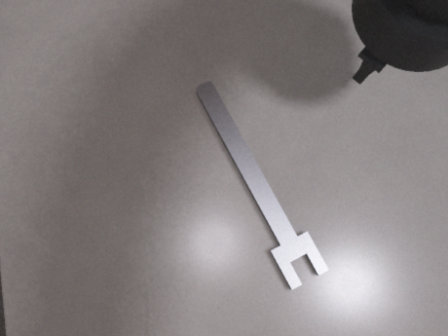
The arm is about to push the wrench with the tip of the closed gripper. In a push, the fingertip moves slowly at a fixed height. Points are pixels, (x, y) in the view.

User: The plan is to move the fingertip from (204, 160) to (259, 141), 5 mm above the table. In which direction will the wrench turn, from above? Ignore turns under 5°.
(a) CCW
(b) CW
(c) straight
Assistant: b

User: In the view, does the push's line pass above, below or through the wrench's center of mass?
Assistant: Above it

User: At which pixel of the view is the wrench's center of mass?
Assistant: (259, 189)

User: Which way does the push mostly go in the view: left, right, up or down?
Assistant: right
